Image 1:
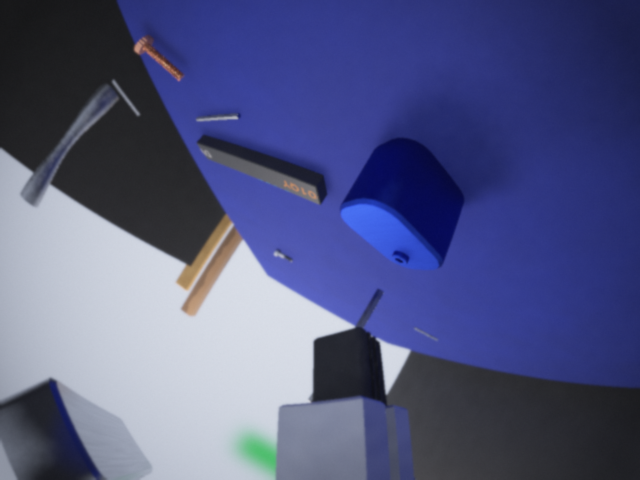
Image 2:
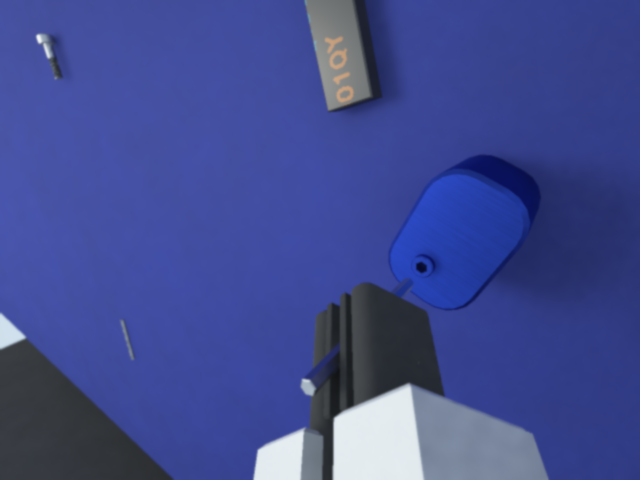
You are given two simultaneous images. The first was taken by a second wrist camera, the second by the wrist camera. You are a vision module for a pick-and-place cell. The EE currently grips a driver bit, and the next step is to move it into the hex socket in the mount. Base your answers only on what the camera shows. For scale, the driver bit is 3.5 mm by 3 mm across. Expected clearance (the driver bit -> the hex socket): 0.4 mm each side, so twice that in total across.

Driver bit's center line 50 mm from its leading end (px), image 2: (308, 386)
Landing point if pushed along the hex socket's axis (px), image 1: (396, 257)
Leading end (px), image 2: (408, 282)
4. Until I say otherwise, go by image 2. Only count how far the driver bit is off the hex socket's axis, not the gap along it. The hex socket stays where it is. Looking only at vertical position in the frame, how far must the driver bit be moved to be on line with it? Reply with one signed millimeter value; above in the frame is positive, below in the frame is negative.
-1.9 mm
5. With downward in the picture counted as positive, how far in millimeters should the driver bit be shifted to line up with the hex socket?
+1.9 mm
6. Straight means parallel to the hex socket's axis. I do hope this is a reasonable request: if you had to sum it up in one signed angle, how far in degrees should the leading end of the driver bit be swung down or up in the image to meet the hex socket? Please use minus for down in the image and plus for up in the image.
+3°
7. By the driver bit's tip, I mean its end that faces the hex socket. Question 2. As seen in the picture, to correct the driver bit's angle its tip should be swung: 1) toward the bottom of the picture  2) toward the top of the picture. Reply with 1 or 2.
2
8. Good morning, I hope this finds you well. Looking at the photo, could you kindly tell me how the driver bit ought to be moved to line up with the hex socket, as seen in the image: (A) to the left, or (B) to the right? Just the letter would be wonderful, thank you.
A
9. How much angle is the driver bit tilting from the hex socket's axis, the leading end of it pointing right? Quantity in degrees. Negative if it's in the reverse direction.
-1
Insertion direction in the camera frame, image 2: [0.58, -0.31, 0.76]
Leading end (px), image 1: (380, 290)
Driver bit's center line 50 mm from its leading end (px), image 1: (311, 400)
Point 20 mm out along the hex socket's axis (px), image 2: (396, 294)
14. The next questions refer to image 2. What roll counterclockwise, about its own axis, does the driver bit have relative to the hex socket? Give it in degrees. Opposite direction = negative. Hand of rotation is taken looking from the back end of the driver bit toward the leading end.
-18
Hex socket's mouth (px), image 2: (421, 267)
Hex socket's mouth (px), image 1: (399, 260)
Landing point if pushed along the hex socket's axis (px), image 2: (426, 263)
